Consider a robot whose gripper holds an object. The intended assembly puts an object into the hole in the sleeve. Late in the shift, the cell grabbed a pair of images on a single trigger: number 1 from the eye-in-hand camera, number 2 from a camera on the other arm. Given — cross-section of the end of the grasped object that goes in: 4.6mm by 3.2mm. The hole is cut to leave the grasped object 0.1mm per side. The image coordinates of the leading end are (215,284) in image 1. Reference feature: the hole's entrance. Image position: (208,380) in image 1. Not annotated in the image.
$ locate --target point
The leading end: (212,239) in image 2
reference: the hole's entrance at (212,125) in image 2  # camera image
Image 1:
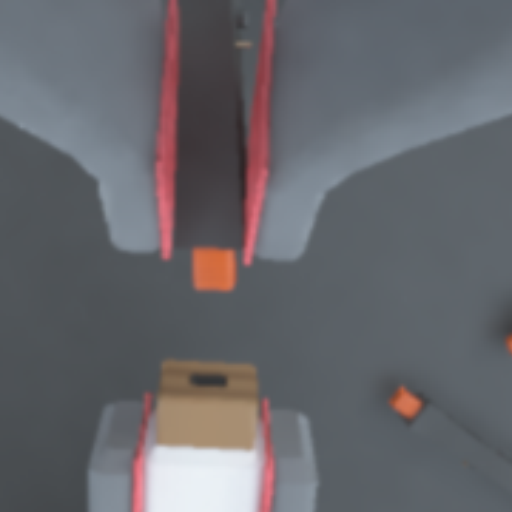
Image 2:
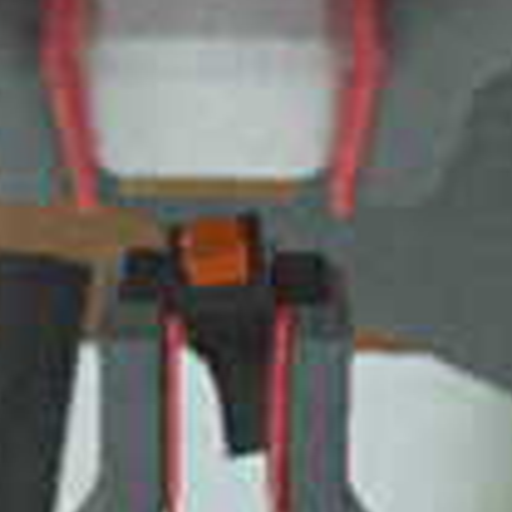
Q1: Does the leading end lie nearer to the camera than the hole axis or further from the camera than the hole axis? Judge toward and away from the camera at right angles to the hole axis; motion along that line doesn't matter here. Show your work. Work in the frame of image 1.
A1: Image 1: leading end at (215,284), hole at (208,380)
Image 2: leading end at (212,239), hole at (212,125)
Let g be the gap along the axis, d the offset away from image 1's camera, and s the offset to the right in image 1
s ≈ 0.0 mm
In image 1 it looks 11.2 mm out along the axis: 0.89 g + 0.46 d = 11.2
In image 2 it looks 8.7 mm out along the axis: 0.39 g - 0.92 d + 0.01 s = 8.7
Solving: g = 14.3 mm, d = -3.4 mm
So: nearer
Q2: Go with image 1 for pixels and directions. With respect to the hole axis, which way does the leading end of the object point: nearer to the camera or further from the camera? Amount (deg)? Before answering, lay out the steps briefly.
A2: If it were straight, the object would be seen about 69° from end-on
It's seen about 68° from end-on
Its rear end leans 69 - 68 = 1° nearer to the camera, so its leading end points further from the camera
So: 1° further
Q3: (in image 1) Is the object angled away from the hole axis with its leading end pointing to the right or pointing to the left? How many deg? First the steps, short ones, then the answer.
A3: Leading end at (215,284)
30 mm back along its center line: (207,12)
If it were straight, that would be at (232,12)
The difference has a component of 24.5 px to the left
At about 9.76 px/mm, that's 24.5 / 9.76 = 2.5 mm
Its rear end leans asin(2.5 / 30) = 5° that way, so its leading end points to the right
So: 5° right
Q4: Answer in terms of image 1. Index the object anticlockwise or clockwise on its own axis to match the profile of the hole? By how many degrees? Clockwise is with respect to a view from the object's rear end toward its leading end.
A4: 8° anticlockwise
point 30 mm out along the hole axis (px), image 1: (223,143)
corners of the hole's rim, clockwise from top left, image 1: (190,372), (228,375), (228,387), (189,385)
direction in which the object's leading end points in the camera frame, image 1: [0.02, 0.91, 0.41]
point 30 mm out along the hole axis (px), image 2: (211,260)
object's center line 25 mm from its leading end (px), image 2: (234,332)
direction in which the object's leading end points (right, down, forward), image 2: [-0.07, -0.32, -0.95]
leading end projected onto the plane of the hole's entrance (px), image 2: (212,171)
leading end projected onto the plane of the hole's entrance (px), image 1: (208,393)
